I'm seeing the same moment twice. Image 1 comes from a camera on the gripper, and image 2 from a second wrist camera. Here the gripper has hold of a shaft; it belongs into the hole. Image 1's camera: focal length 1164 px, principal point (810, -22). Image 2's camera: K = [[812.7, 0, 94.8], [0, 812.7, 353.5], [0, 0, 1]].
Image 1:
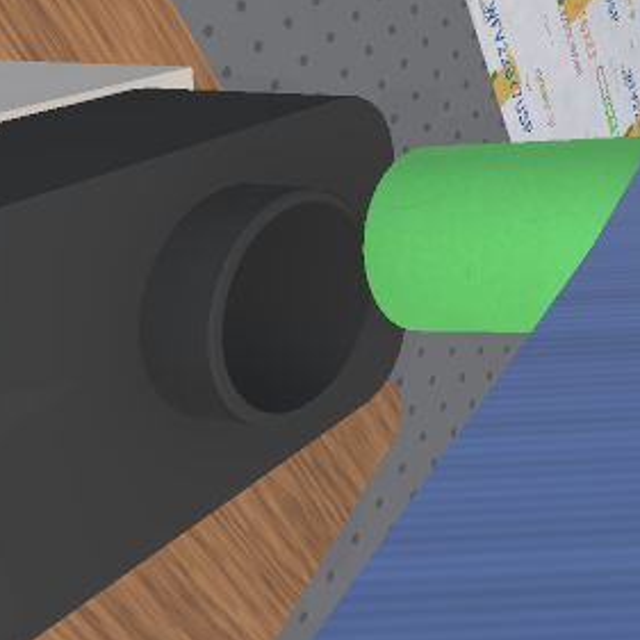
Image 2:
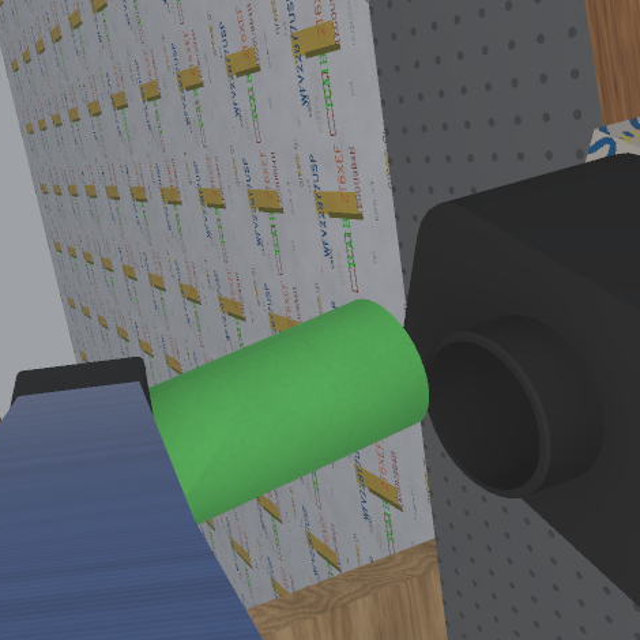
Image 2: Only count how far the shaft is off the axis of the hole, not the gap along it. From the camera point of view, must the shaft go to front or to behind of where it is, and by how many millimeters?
To front, 13.3 mm

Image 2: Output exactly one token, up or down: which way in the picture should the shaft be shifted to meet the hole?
down

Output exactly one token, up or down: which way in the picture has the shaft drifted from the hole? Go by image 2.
up

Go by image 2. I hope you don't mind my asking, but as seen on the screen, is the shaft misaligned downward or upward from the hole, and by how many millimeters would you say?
Upward, 12.0 mm

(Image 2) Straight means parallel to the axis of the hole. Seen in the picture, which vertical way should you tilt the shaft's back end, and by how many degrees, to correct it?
Up, 5°

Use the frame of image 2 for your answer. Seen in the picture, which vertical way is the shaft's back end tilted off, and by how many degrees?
Down, 5°

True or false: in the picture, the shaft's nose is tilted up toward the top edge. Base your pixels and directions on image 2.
True

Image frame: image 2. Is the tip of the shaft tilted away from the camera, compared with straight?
No

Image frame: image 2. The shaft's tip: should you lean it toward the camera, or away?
away

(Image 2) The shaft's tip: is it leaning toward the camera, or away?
toward
